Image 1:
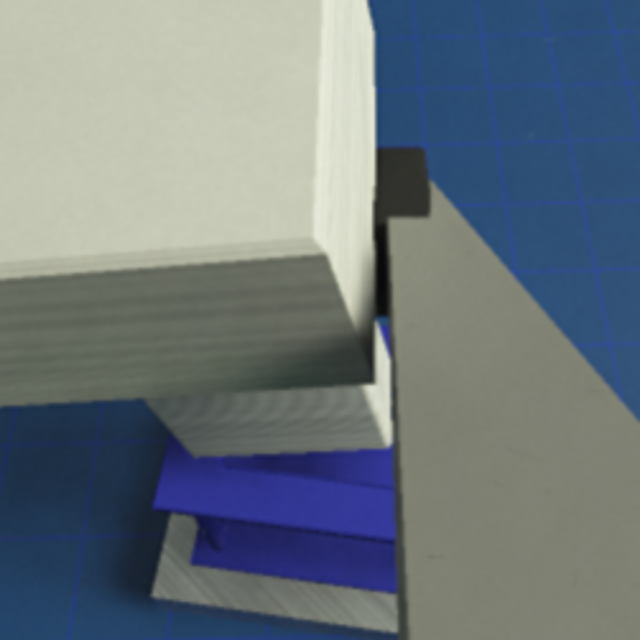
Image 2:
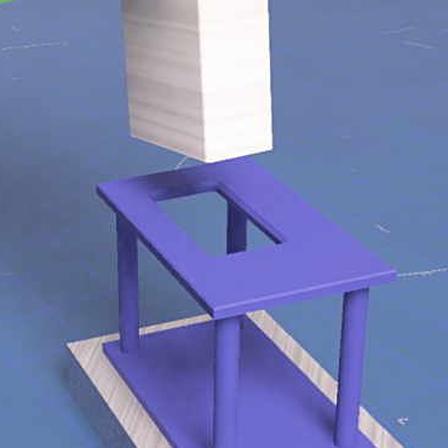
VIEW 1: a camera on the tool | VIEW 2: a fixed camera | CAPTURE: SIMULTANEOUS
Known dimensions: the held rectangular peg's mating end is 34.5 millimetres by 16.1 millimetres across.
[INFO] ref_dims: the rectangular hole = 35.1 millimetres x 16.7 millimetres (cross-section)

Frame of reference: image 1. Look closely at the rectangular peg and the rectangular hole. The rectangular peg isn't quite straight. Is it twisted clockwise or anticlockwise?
anticlockwise
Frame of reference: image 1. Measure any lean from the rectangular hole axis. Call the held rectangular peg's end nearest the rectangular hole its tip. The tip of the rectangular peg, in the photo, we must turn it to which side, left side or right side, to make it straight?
left
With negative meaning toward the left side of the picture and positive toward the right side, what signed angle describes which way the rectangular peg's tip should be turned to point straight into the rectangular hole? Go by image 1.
-8°
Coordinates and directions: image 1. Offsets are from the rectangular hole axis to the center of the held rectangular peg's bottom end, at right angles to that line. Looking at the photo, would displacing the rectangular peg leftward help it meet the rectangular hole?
No
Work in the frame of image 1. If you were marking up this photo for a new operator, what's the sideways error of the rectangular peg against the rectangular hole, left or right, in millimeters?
Left, 4.6 mm
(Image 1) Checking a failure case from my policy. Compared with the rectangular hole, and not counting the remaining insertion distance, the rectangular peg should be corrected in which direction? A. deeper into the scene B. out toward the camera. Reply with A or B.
A
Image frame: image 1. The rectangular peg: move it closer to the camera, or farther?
Farther
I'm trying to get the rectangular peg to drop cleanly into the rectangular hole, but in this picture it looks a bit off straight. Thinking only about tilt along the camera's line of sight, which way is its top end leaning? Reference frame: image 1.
Away from the camera
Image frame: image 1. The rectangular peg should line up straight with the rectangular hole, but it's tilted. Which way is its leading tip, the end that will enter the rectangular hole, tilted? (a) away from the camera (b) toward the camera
b
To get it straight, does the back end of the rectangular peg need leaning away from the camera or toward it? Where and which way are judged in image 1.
Toward the camera
